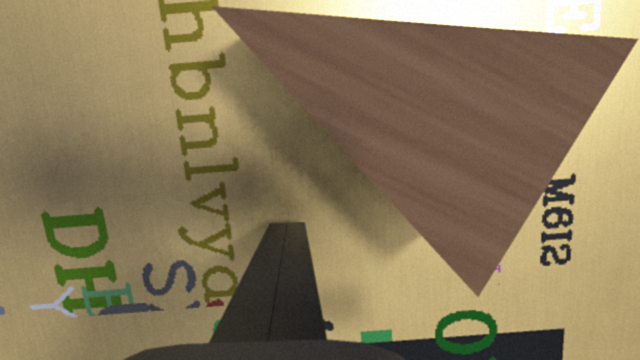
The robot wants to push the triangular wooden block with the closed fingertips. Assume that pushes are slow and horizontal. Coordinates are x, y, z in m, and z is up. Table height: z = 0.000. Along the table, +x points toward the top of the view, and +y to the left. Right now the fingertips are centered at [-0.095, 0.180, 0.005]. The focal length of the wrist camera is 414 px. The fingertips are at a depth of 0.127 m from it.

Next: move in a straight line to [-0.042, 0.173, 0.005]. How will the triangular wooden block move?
It slides, and turns clockwise by about 25° (seen from above).
